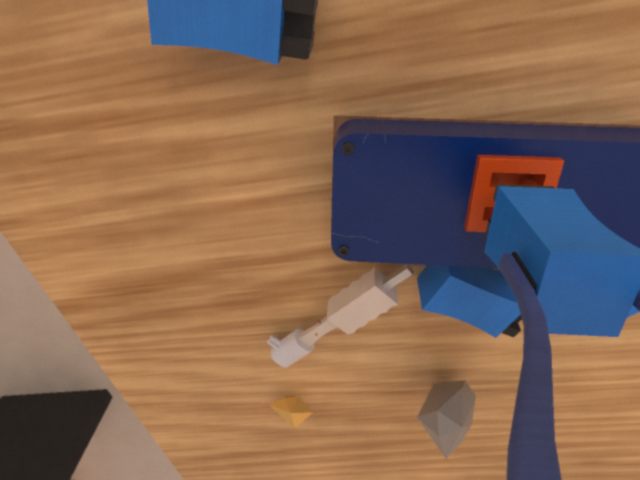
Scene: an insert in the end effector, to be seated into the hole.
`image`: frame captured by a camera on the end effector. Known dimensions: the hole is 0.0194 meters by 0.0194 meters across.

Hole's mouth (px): (513, 198)
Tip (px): (517, 209)
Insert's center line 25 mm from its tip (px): (544, 244)
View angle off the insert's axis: 31°
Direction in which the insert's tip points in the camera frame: [0.05, -0.47, 0.88]
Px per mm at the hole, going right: 2.7
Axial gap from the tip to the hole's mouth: 11.6 mm
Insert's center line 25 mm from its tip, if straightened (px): (544, 244)
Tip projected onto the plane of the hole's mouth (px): (507, 196)
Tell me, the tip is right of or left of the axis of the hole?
Left
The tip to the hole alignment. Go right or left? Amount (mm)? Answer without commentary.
2.4 mm right
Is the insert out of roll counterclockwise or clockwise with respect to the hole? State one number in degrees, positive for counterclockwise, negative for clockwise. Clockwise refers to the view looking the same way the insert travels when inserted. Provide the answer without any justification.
0
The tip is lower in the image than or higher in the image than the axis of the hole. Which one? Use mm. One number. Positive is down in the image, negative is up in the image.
-0.4
